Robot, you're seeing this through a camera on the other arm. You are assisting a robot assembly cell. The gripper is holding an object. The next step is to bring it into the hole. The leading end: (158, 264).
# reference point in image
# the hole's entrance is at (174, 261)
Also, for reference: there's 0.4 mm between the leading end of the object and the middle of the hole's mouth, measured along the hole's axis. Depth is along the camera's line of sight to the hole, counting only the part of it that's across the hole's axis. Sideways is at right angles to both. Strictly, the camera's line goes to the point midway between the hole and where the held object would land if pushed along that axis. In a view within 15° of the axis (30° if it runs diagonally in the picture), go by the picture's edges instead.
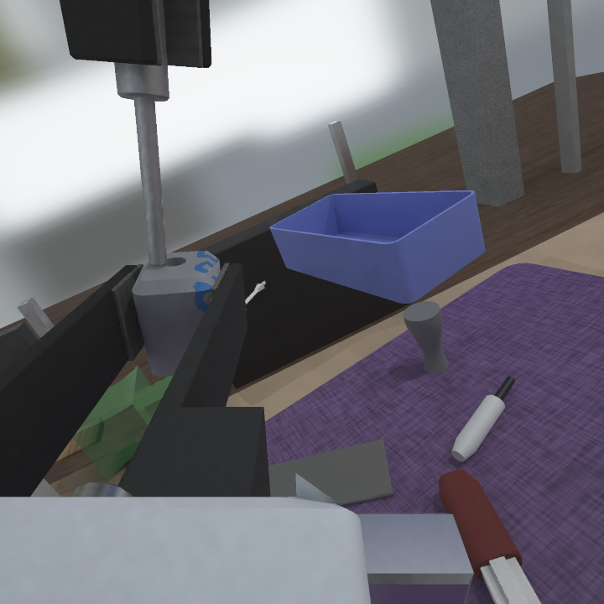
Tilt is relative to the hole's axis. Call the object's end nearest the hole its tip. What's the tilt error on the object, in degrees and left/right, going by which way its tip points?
5.5° left
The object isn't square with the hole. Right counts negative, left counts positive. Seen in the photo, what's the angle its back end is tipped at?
-5.5°
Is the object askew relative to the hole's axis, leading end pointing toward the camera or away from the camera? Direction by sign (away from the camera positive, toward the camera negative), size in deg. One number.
-6.4
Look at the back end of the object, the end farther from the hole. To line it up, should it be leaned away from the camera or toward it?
Toward it
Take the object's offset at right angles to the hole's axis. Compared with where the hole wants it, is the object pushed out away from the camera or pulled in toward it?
Pulled in
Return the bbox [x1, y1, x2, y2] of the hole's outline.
[162, 257, 186, 266]
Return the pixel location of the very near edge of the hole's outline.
(175, 266)
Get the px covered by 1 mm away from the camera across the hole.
1.5
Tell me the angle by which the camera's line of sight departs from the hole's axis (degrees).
68.8
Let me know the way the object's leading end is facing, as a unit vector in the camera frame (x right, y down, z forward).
[-0.04, 0.94, 0.35]
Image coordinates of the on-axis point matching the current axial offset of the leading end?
(174, 260)
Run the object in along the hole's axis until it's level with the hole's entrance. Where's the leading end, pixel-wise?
(158, 266)
